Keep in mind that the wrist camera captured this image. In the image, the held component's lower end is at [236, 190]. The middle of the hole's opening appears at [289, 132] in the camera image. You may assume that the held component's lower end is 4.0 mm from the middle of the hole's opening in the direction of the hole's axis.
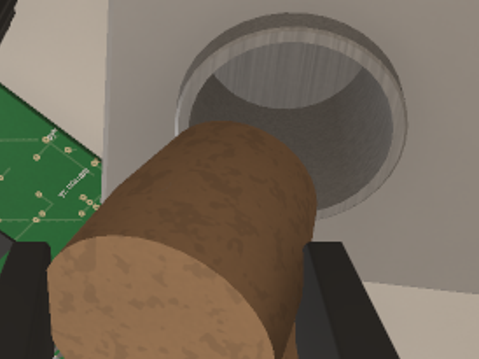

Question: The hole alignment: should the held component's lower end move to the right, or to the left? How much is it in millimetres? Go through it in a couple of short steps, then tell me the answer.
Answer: Leading end at [236, 190], hole at [289, 132]
Gap along the axis ≈ 4.0 mm
Pushed straight in, it lands at [237, 172]
Its miss has a component of 51.7 px to the left
Scale that way ≈ 7.99 px/mm
Offset = 51.7 / 7.99 = 6.5 mm
So: right, 6.5 mm

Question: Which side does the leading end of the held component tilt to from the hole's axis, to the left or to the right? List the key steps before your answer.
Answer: Leading end at [236, 190]
20 mm back along its center line: [177, 295]
If it were straight, that would be at [232, 300]
The difference has a component of 54.9 px to the left
At about 9.29 px/mm, that's 54.9 / 9.29 = 5.9 mm
Its tail end leans asin(5.9 / 20) = 17° that way, so its leading end points to the right
So: right

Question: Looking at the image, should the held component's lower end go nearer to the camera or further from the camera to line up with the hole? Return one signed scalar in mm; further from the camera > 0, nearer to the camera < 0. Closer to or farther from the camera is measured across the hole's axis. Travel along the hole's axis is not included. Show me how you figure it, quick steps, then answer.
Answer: Leading end at [236, 190], hole at [289, 132]
Gap along the axis ≈ 4.0 mm
Pushed straight in, it lands at [237, 172]
Its miss has a component of 40.1 px further from the camera
Scale that way ≈ 6.63 px/mm
Offset = 40.1 / 6.63 = 6.0 mm
So: -6.0
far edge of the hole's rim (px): [287, 213]
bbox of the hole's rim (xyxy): [188, 42, 393, 213]
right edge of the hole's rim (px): [392, 133]
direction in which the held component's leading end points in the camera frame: [0.39, -0.51, 0.76]
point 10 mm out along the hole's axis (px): [291, 179]
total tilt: 17°
